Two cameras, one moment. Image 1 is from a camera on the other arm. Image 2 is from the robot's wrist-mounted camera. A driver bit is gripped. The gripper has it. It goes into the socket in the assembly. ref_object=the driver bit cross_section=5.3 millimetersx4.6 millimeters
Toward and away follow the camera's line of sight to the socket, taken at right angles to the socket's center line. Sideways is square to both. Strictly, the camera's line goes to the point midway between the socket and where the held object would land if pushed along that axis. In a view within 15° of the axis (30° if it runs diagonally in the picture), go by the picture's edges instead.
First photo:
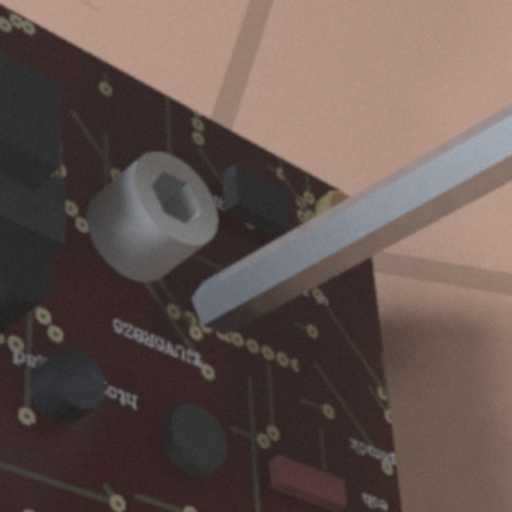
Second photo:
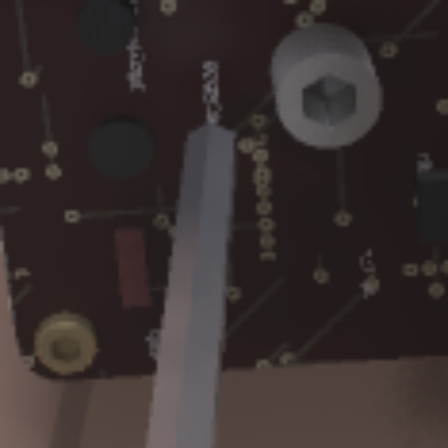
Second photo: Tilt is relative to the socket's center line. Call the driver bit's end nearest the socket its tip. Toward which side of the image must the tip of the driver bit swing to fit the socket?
Left
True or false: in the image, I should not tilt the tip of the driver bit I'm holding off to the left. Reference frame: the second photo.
False
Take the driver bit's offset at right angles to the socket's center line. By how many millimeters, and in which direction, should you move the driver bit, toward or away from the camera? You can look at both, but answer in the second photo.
2 mm toward the camera
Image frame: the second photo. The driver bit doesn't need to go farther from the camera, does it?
No, it doesn't.
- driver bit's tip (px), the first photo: (211, 309)
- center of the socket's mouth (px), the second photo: (329, 101)
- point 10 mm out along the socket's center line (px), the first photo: (245, 142)
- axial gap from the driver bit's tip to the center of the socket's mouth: 0 mm
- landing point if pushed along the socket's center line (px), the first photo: (209, 311)
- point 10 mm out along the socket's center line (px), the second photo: (342, 150)
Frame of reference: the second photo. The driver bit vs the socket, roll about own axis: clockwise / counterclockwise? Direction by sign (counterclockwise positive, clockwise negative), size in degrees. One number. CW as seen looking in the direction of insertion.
0
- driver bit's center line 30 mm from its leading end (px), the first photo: (459, 171)
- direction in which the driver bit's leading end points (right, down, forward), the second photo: [0.14, -0.36, 0.92]
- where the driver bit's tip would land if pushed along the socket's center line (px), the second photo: (212, 142)
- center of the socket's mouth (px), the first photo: (176, 198)
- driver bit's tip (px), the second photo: (212, 144)
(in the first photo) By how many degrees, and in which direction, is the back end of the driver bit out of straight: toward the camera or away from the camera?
4°, toward the camera
